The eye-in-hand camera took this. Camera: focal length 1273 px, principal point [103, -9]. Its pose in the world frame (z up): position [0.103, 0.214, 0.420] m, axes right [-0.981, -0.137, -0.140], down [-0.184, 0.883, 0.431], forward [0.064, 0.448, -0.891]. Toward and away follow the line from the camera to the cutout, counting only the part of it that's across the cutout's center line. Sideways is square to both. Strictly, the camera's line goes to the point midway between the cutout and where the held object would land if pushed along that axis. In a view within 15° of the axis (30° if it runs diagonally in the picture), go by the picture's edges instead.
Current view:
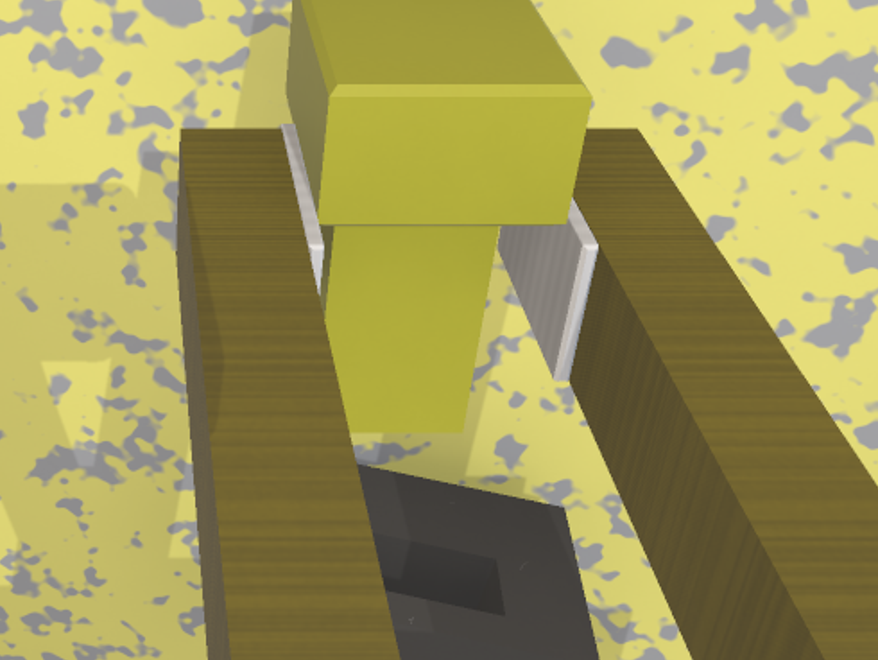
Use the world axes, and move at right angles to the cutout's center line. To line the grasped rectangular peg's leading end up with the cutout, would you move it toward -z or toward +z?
-z

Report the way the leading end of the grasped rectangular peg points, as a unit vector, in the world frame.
[-0.13, 0.99, -0.03]

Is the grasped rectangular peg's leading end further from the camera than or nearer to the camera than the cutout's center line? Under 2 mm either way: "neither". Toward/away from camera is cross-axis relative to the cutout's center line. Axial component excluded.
nearer

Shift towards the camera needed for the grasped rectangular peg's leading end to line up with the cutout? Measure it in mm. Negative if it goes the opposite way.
-11

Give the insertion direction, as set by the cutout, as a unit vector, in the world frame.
[0.00, 1.00, 0.00]

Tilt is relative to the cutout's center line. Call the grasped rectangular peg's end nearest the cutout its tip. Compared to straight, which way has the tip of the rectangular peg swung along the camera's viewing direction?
Away from the camera

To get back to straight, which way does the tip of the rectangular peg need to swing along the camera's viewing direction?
Toward the camera

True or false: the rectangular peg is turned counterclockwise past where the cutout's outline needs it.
True

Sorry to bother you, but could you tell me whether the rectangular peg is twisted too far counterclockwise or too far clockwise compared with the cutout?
Counterclockwise

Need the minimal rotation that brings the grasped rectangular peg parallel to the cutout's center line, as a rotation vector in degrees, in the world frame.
[2, 0, -8]

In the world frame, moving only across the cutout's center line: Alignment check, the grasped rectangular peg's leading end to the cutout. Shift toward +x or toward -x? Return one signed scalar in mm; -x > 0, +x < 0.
18

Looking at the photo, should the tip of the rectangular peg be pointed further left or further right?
It should be pointed further left.
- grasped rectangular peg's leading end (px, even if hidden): [380, 408]
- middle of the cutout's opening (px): [434, 572]
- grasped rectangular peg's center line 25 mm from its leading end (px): [398, 272]
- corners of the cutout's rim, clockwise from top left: [366, 531], [496, 559], [505, 616], [369, 587]
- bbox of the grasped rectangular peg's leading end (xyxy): [306, 384, 456, 433]
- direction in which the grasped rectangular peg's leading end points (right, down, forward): [0.00, 0.89, 0.46]
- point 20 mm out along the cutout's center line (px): [467, 484]
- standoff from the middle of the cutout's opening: 37 mm
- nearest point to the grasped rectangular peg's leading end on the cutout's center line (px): [496, 405]
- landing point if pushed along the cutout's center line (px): [326, 578]
